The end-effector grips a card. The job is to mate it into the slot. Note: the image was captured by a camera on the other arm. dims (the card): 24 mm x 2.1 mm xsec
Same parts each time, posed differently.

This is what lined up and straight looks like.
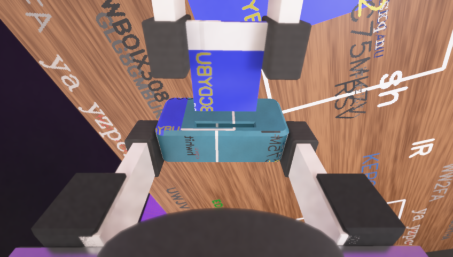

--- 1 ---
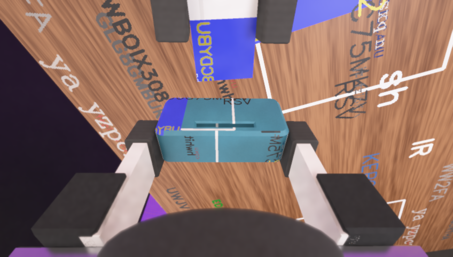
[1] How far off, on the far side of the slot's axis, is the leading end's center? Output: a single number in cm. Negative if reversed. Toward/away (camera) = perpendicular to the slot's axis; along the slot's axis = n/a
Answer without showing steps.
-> 1.53
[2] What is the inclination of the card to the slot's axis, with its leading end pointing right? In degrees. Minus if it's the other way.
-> 2.1

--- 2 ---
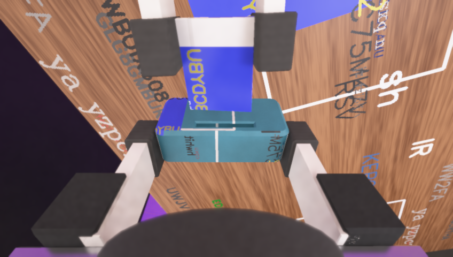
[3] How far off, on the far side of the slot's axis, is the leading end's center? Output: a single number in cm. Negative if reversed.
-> -0.09
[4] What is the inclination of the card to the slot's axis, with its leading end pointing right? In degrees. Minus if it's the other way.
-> 3.4

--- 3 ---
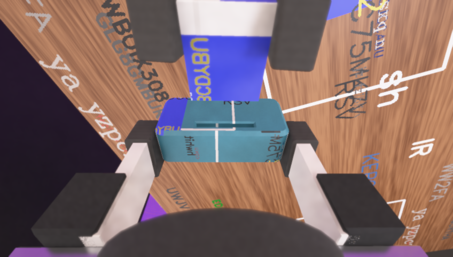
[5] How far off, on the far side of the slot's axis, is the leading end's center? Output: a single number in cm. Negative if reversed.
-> -0.38
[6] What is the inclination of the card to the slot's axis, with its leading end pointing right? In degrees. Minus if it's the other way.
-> -0.5
